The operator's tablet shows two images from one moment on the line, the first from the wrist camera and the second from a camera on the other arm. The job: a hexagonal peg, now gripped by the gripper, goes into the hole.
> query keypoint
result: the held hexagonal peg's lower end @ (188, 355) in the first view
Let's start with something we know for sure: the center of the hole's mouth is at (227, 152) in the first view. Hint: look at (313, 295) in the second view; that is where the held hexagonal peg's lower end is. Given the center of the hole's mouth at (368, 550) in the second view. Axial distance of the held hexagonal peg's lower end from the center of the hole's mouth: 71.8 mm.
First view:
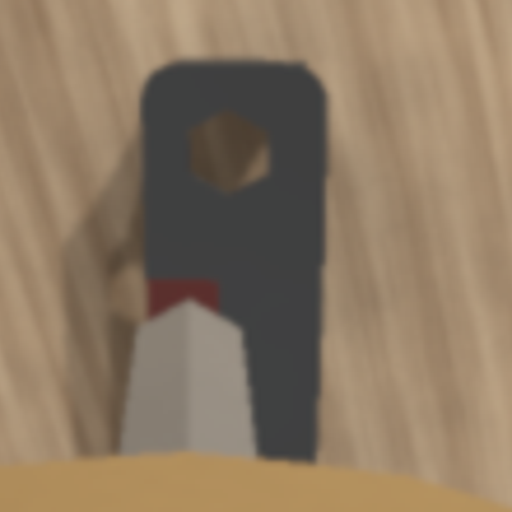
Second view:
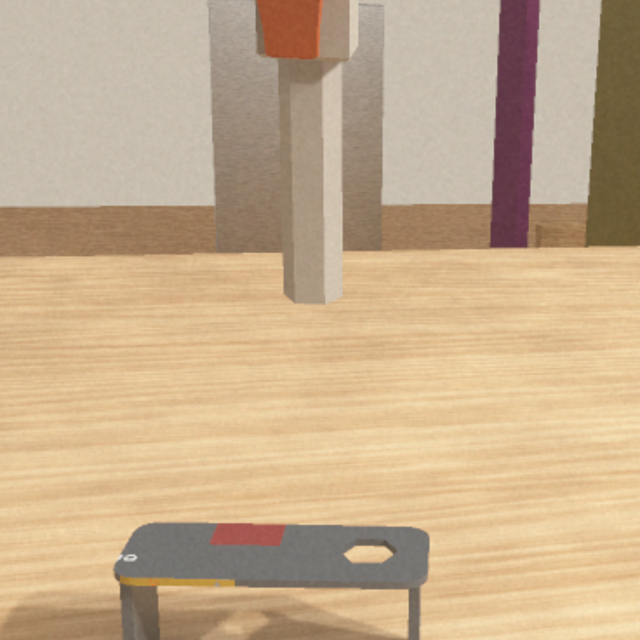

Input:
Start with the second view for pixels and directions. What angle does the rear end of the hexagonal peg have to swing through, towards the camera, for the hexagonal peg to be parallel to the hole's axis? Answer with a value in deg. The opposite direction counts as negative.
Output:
-5
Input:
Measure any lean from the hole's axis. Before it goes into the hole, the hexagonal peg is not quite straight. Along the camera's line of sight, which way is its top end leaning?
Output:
Toward the camera
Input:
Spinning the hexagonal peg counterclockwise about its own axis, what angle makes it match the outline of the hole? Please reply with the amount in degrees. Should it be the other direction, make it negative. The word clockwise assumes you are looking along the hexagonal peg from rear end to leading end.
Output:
+1
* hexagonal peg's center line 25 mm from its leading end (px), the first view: (187, 430)
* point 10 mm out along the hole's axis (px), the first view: (224, 161)
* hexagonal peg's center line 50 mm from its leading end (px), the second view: (310, 98)
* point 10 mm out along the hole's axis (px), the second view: (368, 517)
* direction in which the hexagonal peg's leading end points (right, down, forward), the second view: [-0.06, 0.92, 0.40]
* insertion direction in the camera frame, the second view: [-0.05, 0.95, 0.32]
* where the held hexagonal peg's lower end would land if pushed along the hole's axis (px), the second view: (314, 548)
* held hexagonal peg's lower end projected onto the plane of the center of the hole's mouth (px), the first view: (225, 230)
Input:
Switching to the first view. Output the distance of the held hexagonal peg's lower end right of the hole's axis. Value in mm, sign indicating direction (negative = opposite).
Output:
-0.1
